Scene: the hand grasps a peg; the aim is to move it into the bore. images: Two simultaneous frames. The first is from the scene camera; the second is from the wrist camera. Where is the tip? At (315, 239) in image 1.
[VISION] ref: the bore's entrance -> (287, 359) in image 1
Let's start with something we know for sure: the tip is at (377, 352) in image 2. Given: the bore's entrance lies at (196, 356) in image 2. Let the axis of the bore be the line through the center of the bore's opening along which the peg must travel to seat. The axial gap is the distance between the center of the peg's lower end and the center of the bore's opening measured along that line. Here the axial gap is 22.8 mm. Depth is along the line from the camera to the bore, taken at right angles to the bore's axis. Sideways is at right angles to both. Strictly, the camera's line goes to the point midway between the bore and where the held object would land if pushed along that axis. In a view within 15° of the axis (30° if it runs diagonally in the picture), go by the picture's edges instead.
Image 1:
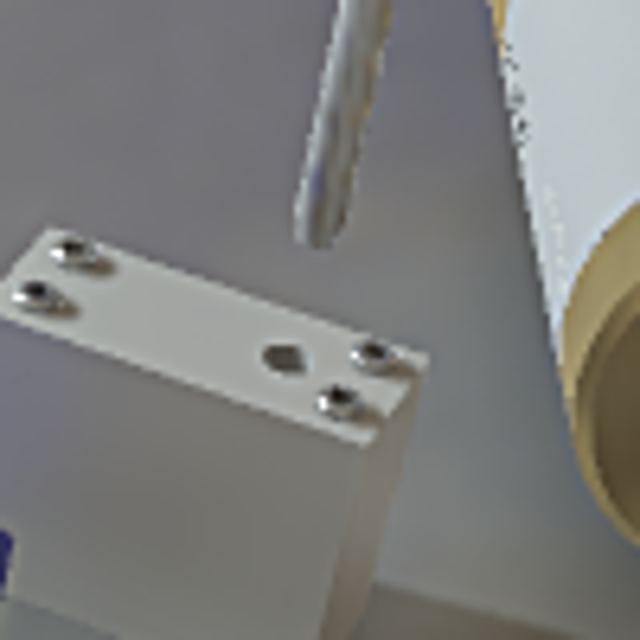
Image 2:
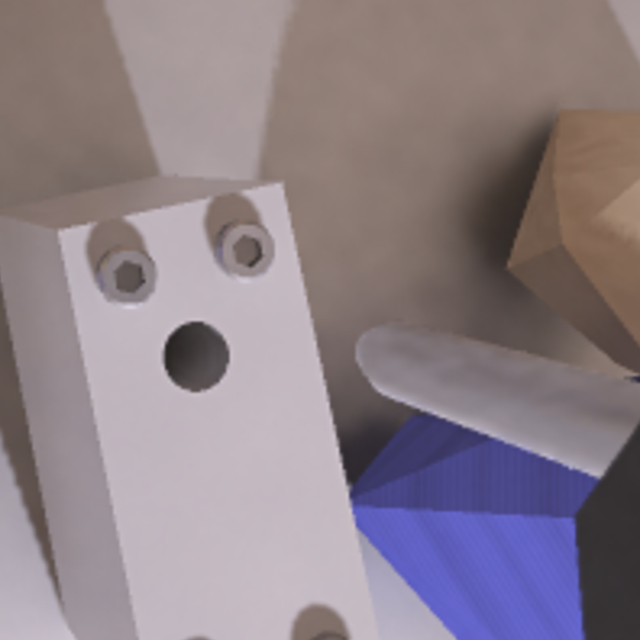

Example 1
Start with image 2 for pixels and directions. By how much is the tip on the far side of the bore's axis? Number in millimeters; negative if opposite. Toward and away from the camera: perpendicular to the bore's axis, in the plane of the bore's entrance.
5.9

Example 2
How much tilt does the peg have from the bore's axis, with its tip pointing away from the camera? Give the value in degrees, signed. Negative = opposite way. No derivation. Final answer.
-1
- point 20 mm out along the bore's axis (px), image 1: (320, 223)
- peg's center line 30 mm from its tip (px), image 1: (362, 24)
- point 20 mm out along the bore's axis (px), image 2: (274, 393)
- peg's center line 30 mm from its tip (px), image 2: (617, 429)
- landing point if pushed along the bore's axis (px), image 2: (271, 318)
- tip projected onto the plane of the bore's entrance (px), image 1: (278, 395)
